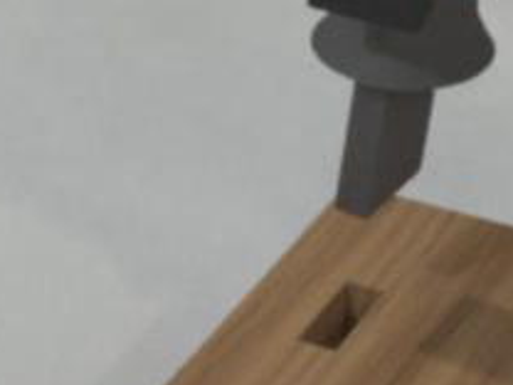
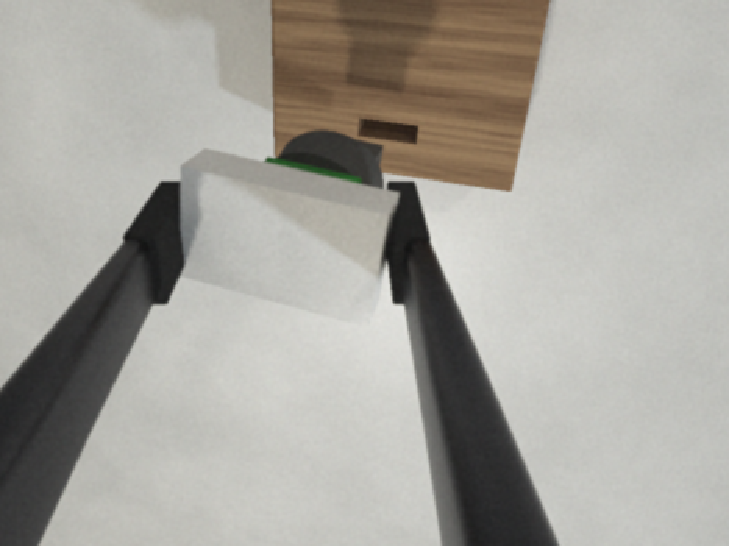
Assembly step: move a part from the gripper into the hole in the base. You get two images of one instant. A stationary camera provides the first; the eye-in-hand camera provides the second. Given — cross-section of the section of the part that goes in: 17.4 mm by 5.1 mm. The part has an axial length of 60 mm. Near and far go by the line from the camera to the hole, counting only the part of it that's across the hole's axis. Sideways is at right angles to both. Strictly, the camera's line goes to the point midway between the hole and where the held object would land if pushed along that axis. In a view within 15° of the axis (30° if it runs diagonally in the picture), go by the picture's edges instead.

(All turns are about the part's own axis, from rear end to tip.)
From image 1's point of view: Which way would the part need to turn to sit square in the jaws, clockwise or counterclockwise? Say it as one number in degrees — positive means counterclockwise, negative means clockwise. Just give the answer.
+7
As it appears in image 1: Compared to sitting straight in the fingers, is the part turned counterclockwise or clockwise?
clockwise
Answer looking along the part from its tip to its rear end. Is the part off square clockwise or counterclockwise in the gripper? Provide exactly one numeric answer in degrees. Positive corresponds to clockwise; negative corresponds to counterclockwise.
-7
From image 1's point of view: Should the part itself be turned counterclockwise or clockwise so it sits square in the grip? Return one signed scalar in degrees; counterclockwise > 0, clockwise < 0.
+7
